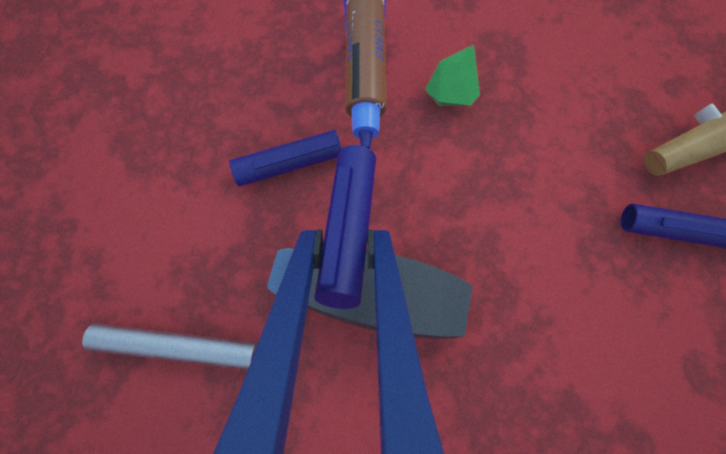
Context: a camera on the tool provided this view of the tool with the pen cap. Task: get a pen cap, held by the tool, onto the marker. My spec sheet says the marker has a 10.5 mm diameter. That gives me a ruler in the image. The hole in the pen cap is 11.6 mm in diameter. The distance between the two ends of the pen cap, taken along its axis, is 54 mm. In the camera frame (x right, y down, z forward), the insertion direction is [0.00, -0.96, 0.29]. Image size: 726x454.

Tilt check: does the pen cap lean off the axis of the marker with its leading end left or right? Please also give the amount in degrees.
Right, 5.8 deg
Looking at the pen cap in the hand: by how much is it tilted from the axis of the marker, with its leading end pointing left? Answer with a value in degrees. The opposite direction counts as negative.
-5.8
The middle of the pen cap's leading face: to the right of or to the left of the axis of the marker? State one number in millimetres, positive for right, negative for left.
-3.1
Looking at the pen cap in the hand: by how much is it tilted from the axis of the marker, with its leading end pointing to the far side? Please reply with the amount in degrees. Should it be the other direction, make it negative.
13.2
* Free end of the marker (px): [365, 148]
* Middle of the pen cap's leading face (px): [357, 157]
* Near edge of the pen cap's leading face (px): [357, 144]
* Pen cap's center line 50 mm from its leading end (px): [339, 287]
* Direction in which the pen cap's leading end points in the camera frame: [0.10, -0.86, 0.50]
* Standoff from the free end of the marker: 3.2 mm
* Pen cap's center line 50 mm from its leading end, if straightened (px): [356, 298]
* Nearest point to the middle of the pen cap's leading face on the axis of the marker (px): [365, 156]
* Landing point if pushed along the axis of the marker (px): [357, 149]
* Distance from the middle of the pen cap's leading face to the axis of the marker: 3.1 mm
